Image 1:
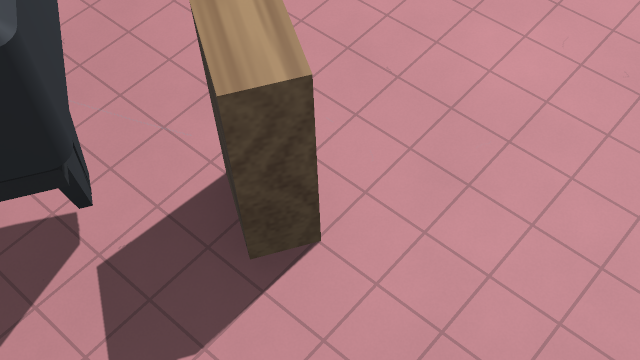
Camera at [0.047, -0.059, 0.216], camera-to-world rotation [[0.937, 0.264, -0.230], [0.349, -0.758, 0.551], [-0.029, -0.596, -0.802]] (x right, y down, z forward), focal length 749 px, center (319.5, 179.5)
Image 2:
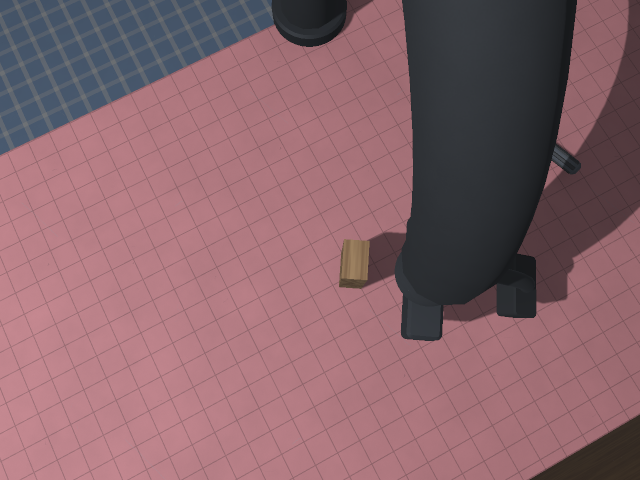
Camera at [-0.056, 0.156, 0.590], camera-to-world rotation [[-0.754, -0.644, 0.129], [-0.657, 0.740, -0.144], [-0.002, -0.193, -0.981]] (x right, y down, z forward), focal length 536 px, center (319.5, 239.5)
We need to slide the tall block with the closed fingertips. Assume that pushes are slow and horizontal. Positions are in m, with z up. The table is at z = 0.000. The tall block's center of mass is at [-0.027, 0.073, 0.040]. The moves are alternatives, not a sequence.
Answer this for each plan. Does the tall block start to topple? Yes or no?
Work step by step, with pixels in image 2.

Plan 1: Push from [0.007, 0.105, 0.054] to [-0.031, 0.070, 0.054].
Center of mass: [353, 265]
Path: [307, 264] to [358, 263]
The push is 0.054 m up, and the edge of the base is 0.013 m past the center of mass.
Tipping takes table friction over about 0.2, and most tables have more.
Answer: Yes

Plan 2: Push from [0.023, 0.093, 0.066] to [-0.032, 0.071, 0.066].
Center of mass: [353, 265]
Path: [303, 243] to [360, 262]
The push is 0.066 m up, and the edge of the base is 0.014 m past the center of mass.
Tipping takes table friction over about 0.2, and most tables have more.
Answer: Yes
